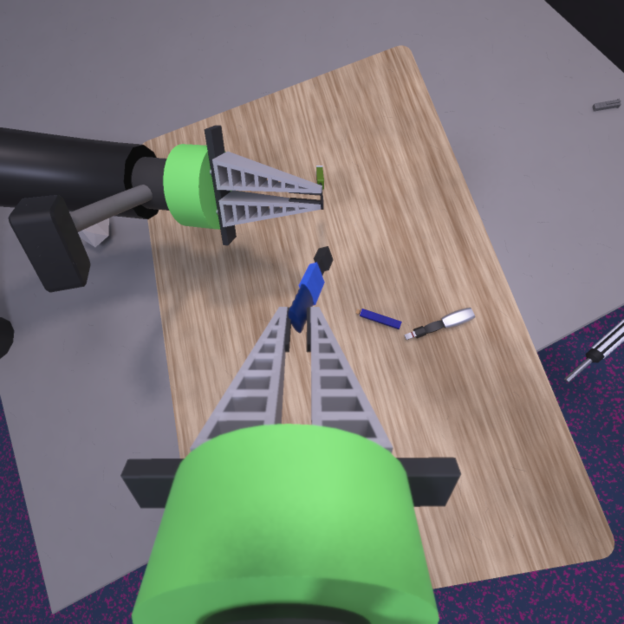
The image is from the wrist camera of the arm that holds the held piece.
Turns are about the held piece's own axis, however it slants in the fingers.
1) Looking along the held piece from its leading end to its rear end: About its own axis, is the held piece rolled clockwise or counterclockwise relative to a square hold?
clockwise
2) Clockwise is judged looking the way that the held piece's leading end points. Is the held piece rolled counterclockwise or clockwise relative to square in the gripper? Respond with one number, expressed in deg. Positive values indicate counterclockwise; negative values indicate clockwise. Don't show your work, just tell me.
+21
